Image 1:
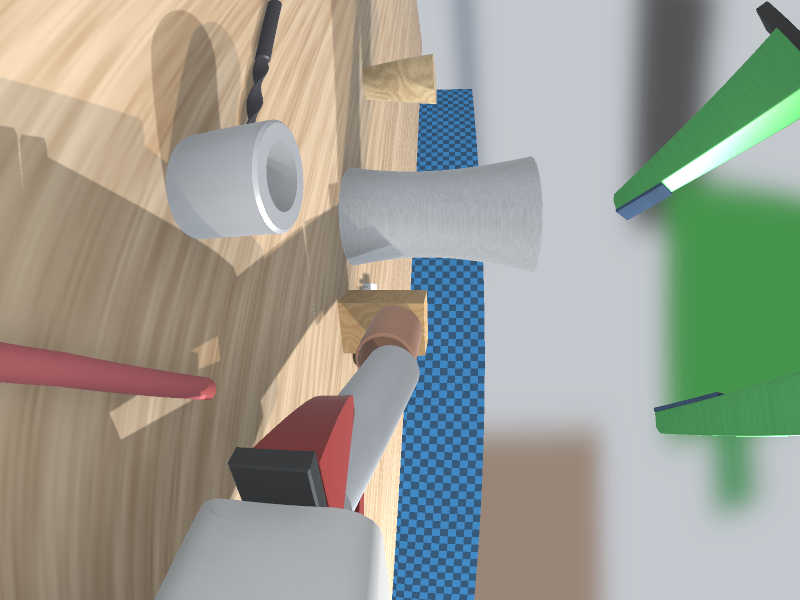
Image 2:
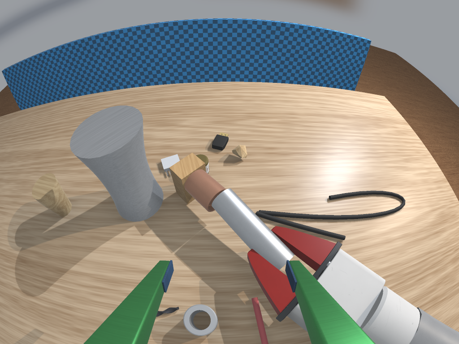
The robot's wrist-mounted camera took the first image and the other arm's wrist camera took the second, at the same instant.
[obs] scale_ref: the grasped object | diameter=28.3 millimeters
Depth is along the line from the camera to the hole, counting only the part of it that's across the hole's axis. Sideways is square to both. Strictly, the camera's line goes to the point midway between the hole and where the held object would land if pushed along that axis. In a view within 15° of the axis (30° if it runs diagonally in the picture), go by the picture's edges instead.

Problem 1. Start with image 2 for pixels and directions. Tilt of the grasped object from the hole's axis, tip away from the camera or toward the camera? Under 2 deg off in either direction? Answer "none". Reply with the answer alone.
Toward

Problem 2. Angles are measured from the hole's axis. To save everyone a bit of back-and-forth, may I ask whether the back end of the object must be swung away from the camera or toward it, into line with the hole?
Toward

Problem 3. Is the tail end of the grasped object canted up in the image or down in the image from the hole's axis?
Down
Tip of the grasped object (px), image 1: (392, 370)
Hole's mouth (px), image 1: (384, 361)
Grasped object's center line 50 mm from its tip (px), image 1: (359, 423)
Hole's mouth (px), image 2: (217, 200)
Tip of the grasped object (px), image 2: (221, 197)
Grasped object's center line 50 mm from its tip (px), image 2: (253, 231)
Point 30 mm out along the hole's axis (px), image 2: (237, 218)
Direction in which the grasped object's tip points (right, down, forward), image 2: [-0.65, -0.66, 0.38]
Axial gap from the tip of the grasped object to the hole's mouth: 2.0 mm
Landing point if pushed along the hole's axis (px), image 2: (220, 196)
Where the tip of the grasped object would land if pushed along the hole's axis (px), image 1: (393, 368)

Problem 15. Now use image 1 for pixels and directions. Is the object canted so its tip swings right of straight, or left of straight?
Right
